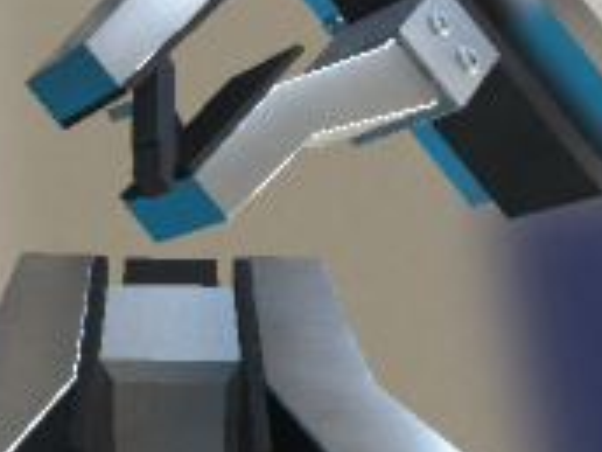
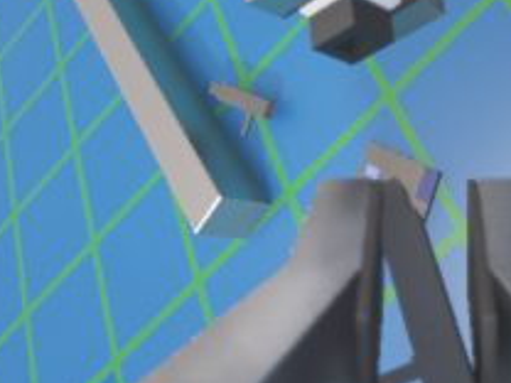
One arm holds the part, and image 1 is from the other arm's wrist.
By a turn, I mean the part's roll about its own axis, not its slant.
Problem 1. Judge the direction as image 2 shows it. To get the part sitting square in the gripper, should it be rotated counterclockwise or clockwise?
Clockwise
